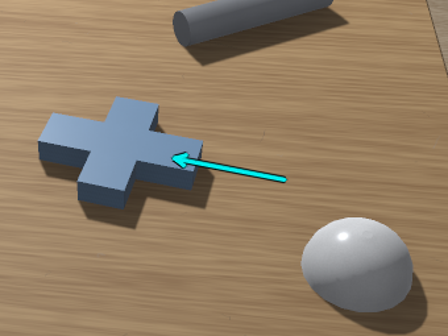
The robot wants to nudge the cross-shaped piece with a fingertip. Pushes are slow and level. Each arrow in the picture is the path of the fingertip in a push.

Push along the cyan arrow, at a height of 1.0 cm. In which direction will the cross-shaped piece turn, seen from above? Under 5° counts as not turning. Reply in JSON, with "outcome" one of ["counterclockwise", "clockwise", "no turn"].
{"outcome": "no turn"}
